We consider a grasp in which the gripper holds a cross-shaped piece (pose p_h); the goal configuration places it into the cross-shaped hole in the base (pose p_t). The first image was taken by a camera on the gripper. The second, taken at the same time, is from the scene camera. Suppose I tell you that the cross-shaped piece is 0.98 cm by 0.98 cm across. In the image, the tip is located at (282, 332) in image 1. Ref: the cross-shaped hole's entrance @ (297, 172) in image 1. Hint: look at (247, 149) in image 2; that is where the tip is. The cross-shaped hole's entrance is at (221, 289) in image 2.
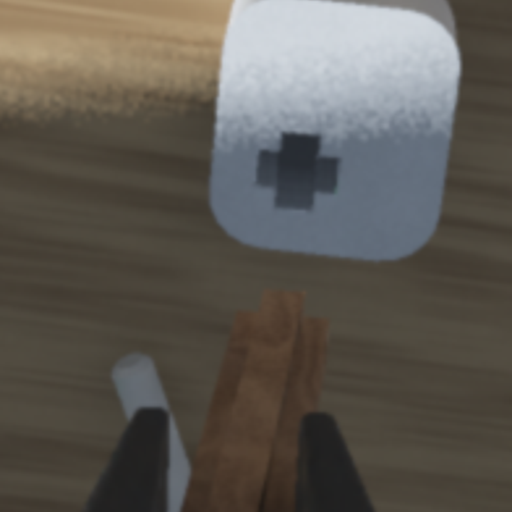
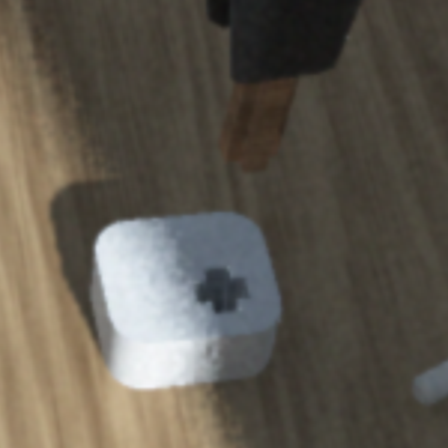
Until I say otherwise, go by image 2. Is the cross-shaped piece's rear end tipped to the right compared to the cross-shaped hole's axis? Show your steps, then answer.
Tip at (247, 149)
10 mm back along its center line: (256, 117)
If it were straight, that would be at (254, 114)
The difference has a component of 2.8 px to the right
At about 5.67 px/mm, that's 2.8 / 5.67 = 0.5 mm
Its rear end leans asin(0.5 / 10) = 3° that way, so its tip points to the left
=> Yes
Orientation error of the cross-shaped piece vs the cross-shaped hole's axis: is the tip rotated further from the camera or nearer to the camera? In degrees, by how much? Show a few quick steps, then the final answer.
Tip at (247, 149)
10 mm back along its center line: (256, 117)
If it were straight, that would be at (254, 114)
The difference has a component of 2.2 px nearer to the camera
At about 4.25 px/mm, that's 2.2 / 4.25 = 0.5 mm
Its rear end leans asin(0.5 / 10) = 3° that way, so its tip points further from the camera
=> Further, 3 degrees
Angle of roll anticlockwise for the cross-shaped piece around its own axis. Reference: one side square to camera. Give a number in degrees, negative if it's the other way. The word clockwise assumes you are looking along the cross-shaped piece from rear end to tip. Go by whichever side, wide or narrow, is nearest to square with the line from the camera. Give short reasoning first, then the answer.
Across its tip, its midline runs from (221, 152) to (273, 146)
Square to the camera, that would run from (221, 142) to (273, 156)
So it's rolled about 28° anticlockwise
=> 28
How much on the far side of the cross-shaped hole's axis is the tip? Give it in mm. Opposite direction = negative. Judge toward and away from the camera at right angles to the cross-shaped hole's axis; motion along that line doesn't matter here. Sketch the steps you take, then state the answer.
Image 2: tip at (247, 149), cross-shaped hole at (221, 289)
Image 1: tip at (282, 332), cross-shaped hole at (297, 172)
Let g be the gap along the axis, d the offset away from image 2's camera, and s the offset to the right in image 2
s ≈ -0.1 mm
In image 2 it looks 25.9 mm out along the axis: 0.59 g + 0.81 d = 25.9
In image 1 it looks 0.1 mm across the axis (right is positive): 0.93 d - 0.37 s = 0.1
Solving: g = 43.8 mm, d = 0.1 mm
=> 0.1
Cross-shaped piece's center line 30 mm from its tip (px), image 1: (245, 494)
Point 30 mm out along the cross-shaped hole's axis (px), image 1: (287, 274)
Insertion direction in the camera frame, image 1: [0.02, -0.31, 0.95]
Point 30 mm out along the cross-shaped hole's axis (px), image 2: (239, 197)
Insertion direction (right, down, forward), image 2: [0.00, 0.65, 0.76]
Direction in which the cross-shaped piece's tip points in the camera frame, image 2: [-0.03, 0.60, 0.80]
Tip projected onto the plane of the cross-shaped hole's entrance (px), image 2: (221, 289)
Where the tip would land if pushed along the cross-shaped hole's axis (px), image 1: (298, 171)
